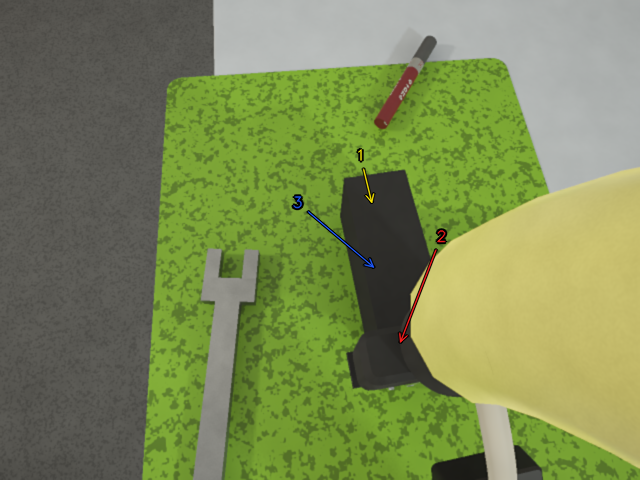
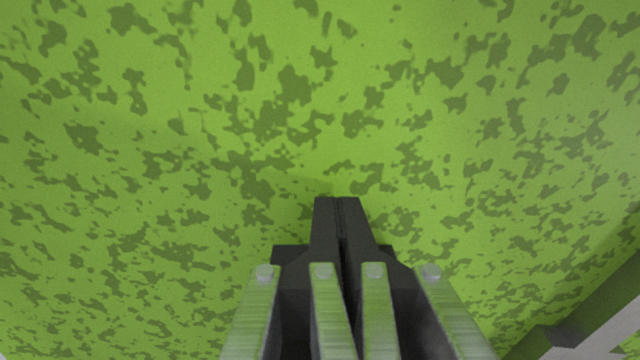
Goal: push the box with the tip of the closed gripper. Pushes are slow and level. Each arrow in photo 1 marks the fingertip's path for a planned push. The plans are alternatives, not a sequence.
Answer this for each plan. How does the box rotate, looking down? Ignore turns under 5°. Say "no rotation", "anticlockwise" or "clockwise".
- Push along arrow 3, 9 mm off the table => clockwise
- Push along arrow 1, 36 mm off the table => no rotation
